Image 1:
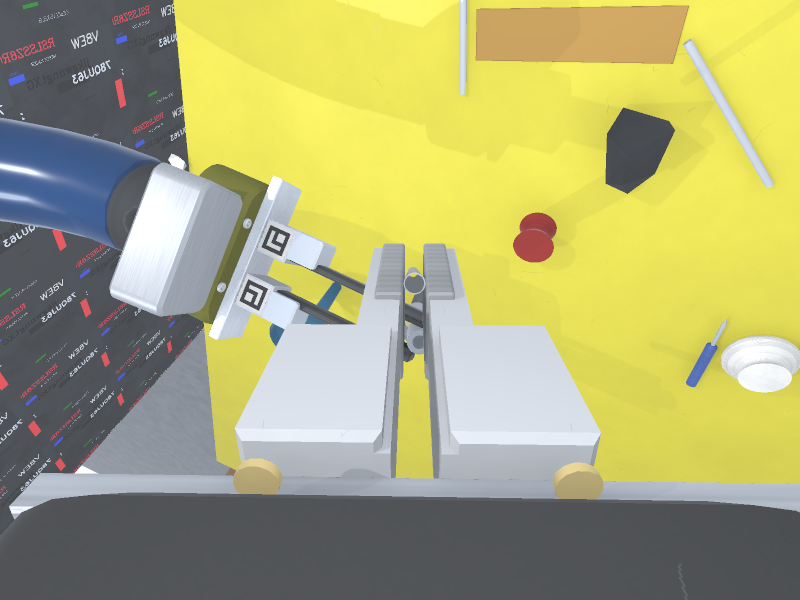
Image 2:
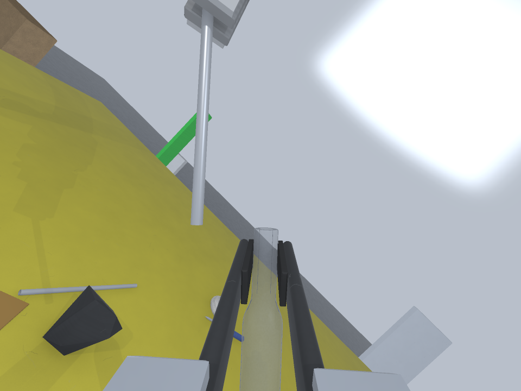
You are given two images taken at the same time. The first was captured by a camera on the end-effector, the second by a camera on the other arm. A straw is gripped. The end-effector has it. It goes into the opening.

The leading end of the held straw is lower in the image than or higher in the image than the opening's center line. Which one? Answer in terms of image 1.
higher

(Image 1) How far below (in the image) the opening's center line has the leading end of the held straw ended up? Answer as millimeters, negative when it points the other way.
-32.0
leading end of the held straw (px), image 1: (413, 272)
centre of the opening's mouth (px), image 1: (419, 342)
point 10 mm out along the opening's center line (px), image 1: (419, 346)
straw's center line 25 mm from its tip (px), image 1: (413, 273)
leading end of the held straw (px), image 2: (196, 224)
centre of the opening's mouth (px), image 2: (266, 228)
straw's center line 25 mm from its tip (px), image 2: (200, 163)
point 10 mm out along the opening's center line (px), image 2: (267, 207)
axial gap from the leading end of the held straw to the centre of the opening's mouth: 2.3 mm
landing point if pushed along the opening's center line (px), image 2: (196, 230)
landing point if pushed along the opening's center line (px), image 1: (413, 272)

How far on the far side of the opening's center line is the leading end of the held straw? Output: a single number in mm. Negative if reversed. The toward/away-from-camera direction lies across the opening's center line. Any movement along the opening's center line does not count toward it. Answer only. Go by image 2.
-11.1

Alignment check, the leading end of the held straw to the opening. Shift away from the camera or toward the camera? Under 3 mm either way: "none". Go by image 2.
away

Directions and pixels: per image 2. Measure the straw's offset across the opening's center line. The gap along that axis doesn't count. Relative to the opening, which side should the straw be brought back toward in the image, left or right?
Right

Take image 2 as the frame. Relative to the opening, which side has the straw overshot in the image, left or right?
Left
